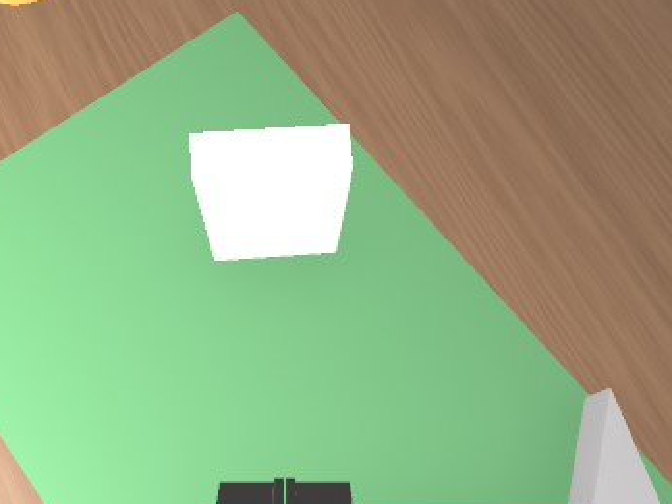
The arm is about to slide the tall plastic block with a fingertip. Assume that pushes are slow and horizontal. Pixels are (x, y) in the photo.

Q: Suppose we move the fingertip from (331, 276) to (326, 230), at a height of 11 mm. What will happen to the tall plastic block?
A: It slides, and turns counterclockwise by about 20° (seen from above).
